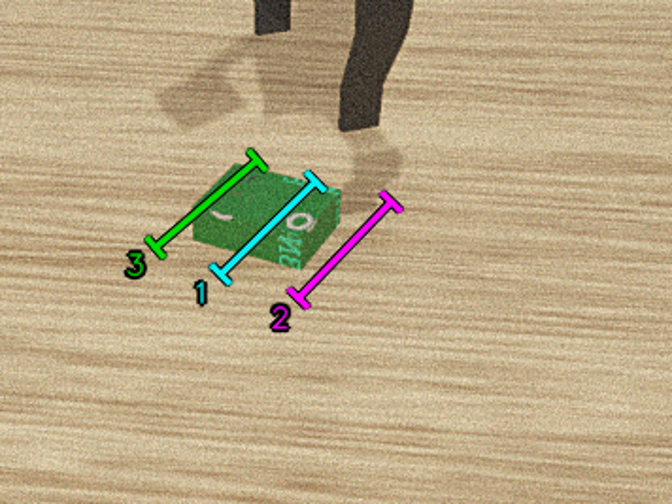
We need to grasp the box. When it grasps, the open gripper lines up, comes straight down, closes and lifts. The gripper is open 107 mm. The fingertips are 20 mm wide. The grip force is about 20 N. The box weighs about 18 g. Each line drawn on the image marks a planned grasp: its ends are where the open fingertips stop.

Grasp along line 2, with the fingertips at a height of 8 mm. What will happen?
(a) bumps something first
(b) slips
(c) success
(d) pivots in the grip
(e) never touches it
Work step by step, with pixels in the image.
Open fingertips: (298, 298) and (391, 201)
Way in: clear.
Between the pads: nothing. They close 6 mm to the side of it.
Answer: e
